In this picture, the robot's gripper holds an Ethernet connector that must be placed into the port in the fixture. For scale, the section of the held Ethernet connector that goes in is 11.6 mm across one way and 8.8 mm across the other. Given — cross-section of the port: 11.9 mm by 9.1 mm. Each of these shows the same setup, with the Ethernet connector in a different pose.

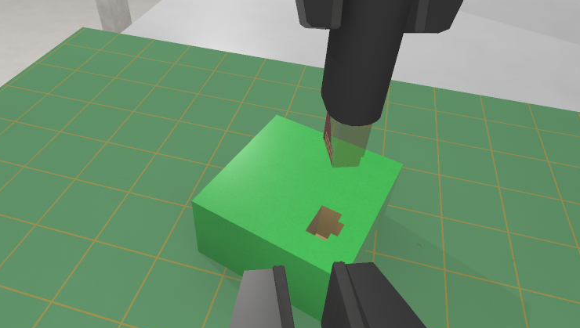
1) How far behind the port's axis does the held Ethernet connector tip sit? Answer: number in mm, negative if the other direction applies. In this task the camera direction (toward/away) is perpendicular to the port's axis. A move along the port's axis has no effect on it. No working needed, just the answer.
0.1
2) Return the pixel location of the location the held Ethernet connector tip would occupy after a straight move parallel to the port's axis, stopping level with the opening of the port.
(324, 222)
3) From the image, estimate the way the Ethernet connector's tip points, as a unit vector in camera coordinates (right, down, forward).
[-0.02, 0.73, 0.68]

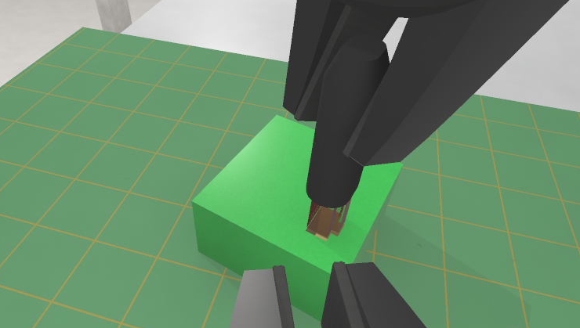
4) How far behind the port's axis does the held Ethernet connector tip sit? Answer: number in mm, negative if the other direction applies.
-0.1
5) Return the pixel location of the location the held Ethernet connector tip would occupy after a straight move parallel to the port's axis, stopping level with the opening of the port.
(324, 222)
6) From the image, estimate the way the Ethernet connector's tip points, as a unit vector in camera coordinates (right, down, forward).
[-0.03, 0.73, 0.69]
